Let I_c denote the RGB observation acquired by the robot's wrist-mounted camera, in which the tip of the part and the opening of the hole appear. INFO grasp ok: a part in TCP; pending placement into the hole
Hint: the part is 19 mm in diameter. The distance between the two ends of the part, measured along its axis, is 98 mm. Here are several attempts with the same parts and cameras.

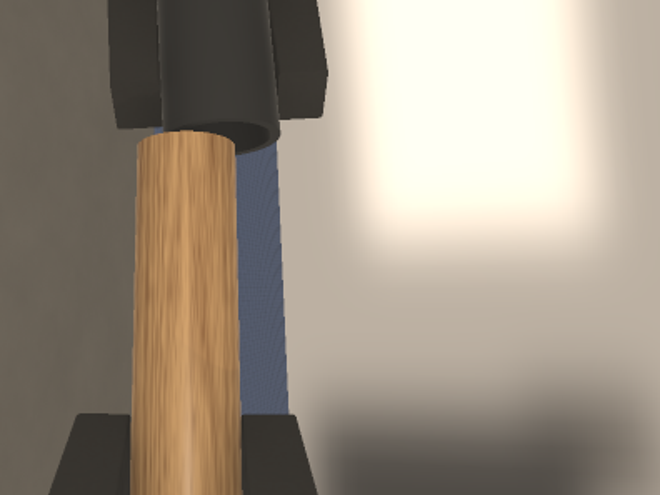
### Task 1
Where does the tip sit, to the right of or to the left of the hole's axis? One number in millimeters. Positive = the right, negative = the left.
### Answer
-7
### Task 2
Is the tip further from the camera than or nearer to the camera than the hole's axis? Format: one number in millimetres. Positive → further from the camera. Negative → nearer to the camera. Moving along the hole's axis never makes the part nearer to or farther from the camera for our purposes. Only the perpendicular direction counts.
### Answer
0
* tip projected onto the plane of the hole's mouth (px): (185, 140)
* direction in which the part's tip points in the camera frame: [0.00, -0.94, 0.33]

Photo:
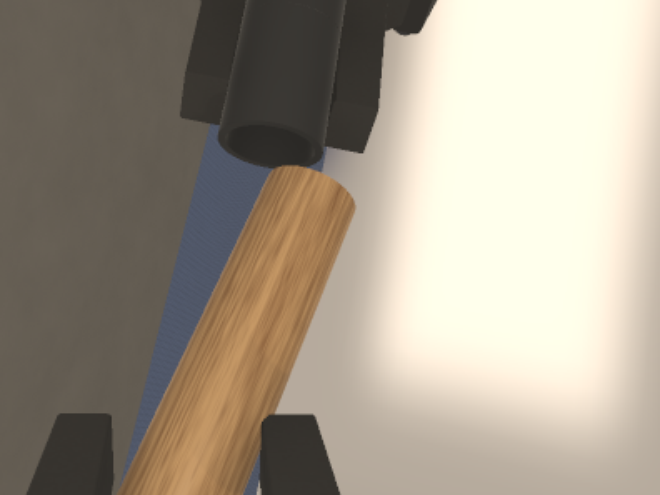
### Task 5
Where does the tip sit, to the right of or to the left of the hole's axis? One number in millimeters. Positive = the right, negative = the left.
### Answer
10
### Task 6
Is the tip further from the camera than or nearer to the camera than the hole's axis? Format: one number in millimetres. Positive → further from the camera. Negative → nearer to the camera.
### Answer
-3
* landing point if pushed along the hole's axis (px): (317, 148)
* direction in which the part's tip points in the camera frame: [0.43, -0.76, 0.49]

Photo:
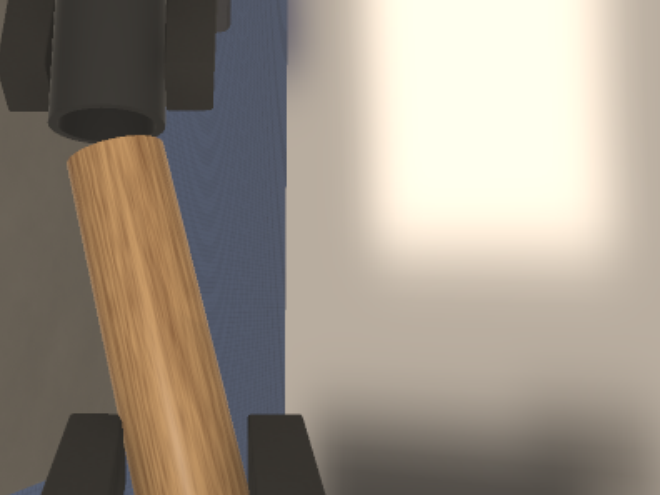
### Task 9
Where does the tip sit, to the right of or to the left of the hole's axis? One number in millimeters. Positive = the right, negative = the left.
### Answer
2
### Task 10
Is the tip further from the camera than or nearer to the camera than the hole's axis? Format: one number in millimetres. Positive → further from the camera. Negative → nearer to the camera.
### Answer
0
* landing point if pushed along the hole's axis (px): (116, 125)
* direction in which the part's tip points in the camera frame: [-0.24, -0.92, 0.31]

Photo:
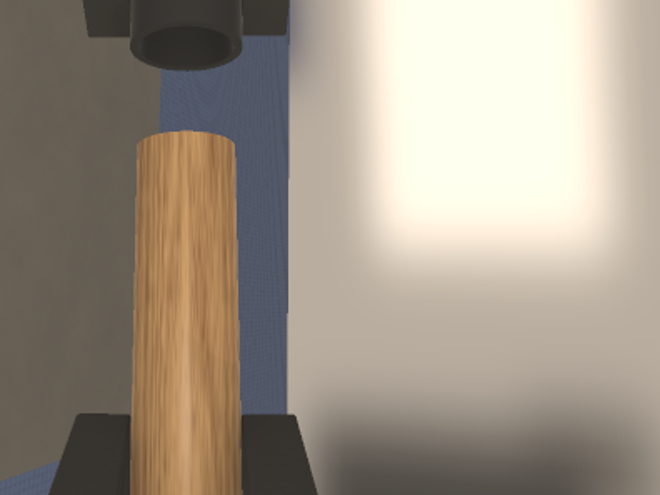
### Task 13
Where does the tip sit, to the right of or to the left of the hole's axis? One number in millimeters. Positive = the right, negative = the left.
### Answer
0
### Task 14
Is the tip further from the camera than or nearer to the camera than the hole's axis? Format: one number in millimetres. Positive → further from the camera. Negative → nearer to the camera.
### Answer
0
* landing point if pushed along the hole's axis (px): (186, 48)
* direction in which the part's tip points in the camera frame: [0.00, -0.94, 0.33]

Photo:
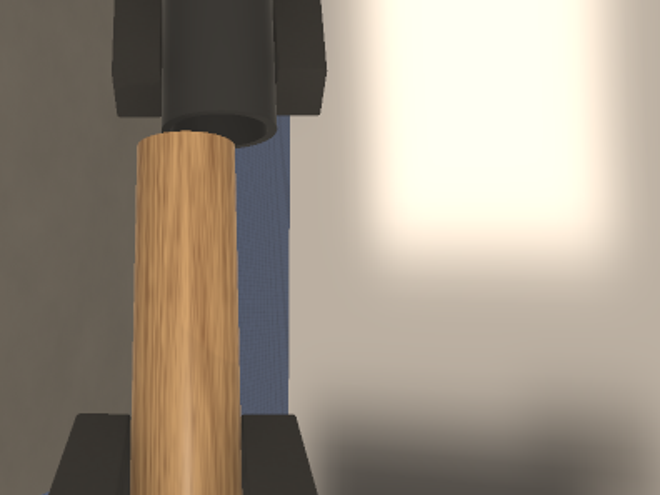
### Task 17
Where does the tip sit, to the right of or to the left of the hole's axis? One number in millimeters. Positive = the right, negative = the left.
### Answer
-7
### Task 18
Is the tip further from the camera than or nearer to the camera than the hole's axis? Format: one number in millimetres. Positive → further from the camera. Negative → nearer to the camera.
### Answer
-2
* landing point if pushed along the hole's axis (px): (185, 128)
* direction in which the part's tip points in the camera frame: [0.00, -0.94, 0.33]

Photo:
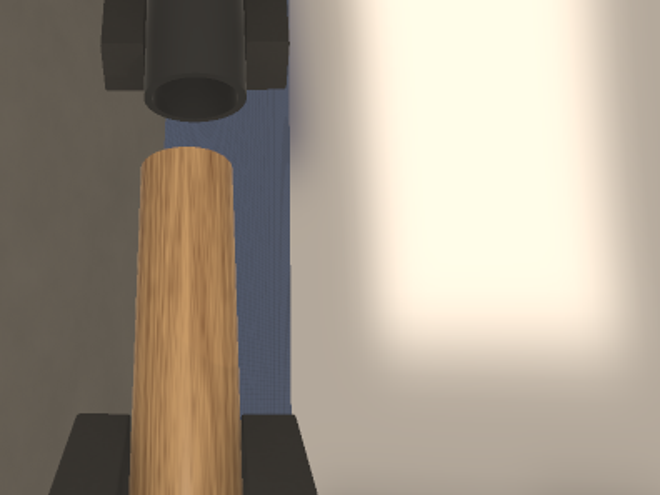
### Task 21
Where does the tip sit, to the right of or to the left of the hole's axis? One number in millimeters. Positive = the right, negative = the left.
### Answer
-2
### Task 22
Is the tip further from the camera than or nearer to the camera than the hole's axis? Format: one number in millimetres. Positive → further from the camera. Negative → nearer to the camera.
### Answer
-4
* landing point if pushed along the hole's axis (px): (186, 89)
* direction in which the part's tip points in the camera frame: [0.01, -0.85, 0.52]

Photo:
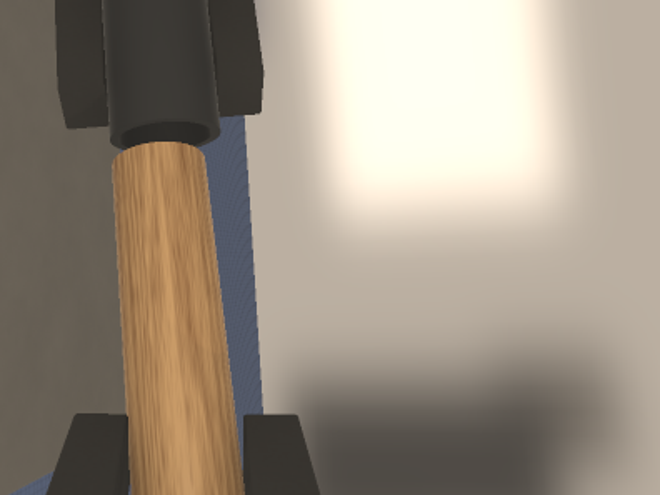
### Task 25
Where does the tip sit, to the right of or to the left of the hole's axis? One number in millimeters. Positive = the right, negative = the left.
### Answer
-2
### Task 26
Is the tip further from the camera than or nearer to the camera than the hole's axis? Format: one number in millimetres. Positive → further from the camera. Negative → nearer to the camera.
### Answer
0
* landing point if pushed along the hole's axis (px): (156, 137)
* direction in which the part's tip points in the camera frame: [-0.09, -0.88, 0.46]

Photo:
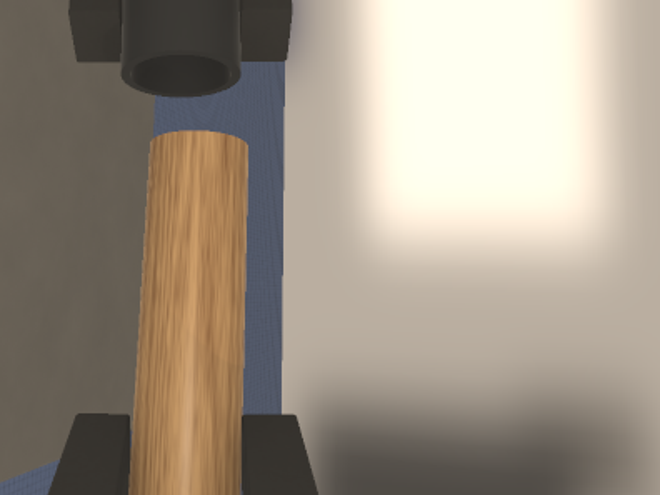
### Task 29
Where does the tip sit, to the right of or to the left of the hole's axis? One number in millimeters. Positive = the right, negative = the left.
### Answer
3
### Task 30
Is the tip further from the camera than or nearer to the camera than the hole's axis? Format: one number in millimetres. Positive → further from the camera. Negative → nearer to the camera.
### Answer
6
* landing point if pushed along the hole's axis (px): (198, 87)
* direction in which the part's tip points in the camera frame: [0.05, -0.95, 0.31]
